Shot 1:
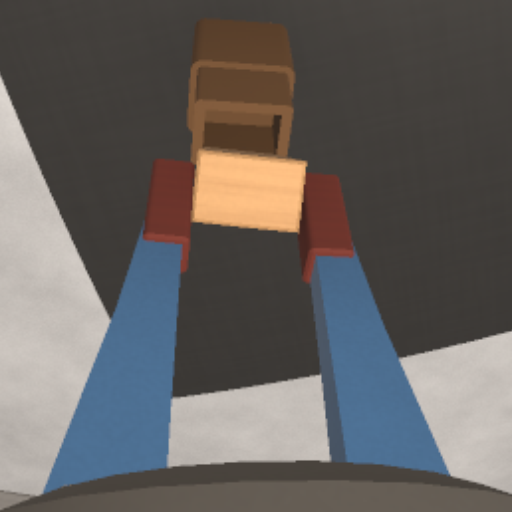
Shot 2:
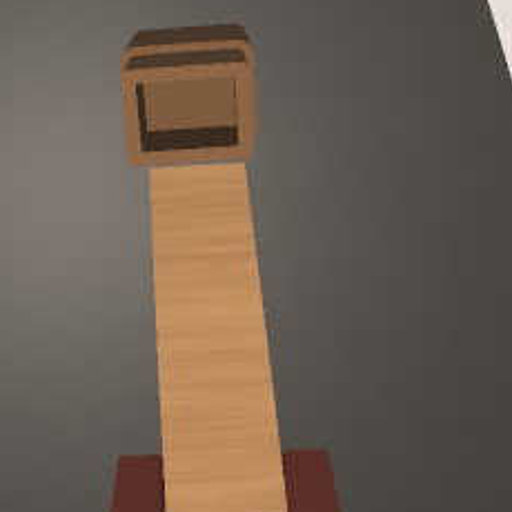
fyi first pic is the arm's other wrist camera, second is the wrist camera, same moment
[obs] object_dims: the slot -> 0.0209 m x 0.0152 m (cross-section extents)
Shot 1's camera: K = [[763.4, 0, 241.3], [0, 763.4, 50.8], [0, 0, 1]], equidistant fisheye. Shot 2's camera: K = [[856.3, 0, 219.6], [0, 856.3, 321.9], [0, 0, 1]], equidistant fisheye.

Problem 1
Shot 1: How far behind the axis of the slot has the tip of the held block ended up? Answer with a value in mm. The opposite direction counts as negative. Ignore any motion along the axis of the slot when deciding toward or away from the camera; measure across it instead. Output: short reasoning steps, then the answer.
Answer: Shot 1: tip at (237, 173), slot at (241, 136)
Shot 2: tip at (197, 183), slot at (187, 114)
Let g be the gap along the axis, d the offset away from shot 1's camera, and s the offset to the right in shot 1
s ≈ -1.1 mm
In shot 1 it looks 9.1 mm out along the axis: 0.53 g + 0.85 d = 9.1
In shot 2 it looks 12.4 mm out along the axis: 0.22 g - 0.94 d + 0.26 s = 12.4
Solving: g = 28.2 mm, d = -6.9 mm
Answer: -6.9
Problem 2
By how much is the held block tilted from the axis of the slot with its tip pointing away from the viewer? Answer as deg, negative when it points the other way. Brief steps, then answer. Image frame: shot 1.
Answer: If it were straight, the held block would be seen about 35° from end-on
It's seen about 3° from end-on
Its rear end leans 35 - 3 = 32° toward the viewer, so its tip points away from the viewer
Answer: 32
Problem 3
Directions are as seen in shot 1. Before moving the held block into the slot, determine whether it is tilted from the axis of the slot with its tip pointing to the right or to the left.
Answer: Left
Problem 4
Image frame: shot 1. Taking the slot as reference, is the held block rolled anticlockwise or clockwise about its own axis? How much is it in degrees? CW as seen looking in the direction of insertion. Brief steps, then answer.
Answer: Across its tip, its midline runs from (205, 170) to (270, 177)
Matched to the slot, that would run from (205, 171) to (270, 176)
So it's rolled about 2° clockwise
Answer: 2° clockwise
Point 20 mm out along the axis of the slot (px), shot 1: (242, 177)
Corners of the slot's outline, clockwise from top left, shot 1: (205, 109), (281, 115), (275, 161), (201, 156)
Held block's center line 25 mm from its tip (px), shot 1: (240, 178)
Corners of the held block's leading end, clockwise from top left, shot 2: (152, 167), (241, 162), (240, 198), (156, 203)
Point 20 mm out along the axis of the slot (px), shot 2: (185, 138)
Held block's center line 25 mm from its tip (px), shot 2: (207, 297)
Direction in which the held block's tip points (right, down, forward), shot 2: [-0.08, -0.85, 0.52]
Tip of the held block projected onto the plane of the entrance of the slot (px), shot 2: (198, 144)
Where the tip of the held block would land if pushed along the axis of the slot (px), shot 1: (236, 115)
